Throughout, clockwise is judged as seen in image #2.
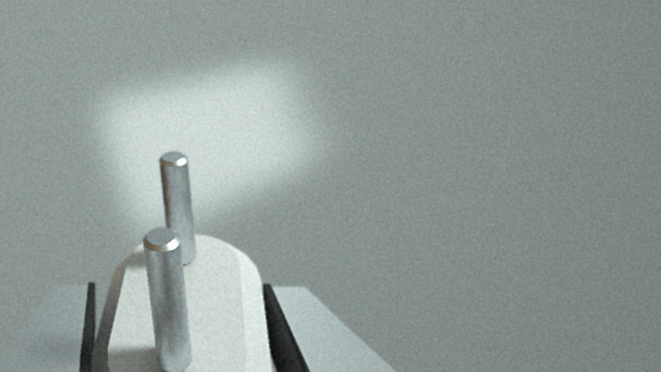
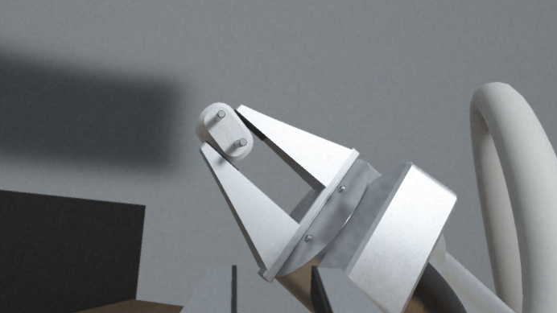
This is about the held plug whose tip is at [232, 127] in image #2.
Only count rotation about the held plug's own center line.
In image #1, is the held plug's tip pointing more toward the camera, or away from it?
Toward

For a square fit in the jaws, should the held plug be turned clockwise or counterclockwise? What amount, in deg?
Counterclockwise, 9 degrees

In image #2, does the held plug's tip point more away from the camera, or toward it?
Toward
